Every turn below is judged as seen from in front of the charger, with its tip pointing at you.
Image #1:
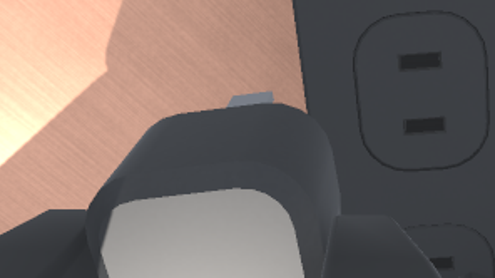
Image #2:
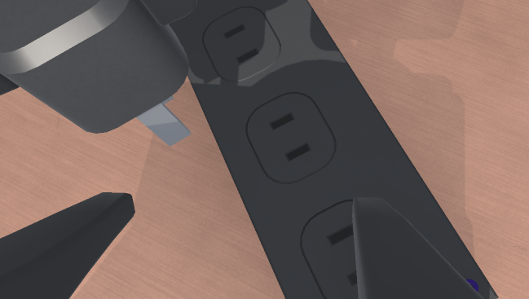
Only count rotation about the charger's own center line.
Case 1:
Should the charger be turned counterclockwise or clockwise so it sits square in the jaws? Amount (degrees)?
counterclockwise, 9°
